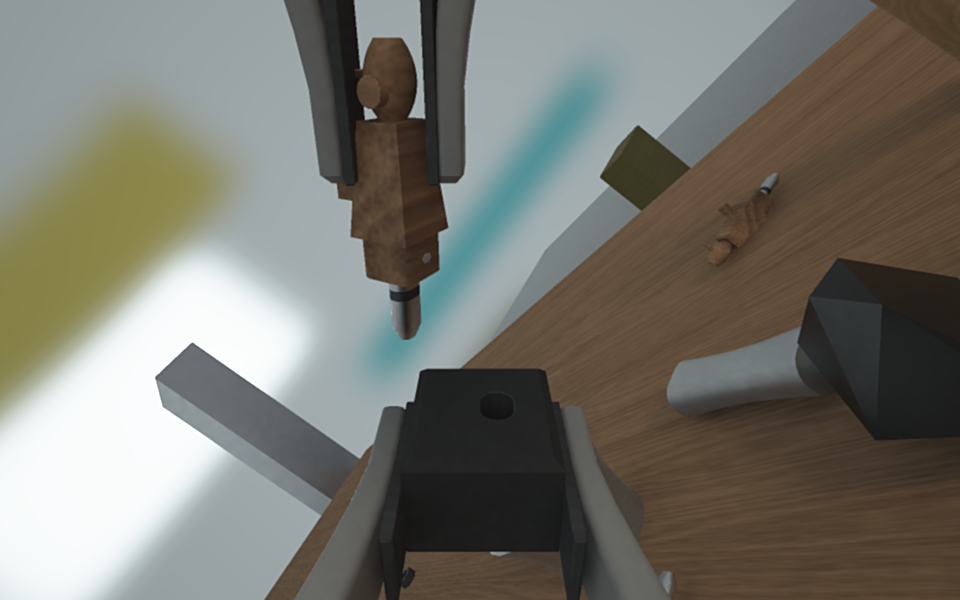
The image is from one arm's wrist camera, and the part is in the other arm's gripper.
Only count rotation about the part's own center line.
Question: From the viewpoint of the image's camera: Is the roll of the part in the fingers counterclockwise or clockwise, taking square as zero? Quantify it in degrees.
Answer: clockwise, 29°
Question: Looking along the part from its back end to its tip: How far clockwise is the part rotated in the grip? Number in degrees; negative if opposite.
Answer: 29
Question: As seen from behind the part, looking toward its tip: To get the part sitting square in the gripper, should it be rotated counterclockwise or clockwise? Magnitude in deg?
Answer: counterclockwise, 29°
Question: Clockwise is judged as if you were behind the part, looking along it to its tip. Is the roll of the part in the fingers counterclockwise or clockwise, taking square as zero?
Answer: clockwise
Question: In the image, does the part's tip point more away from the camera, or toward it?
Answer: away
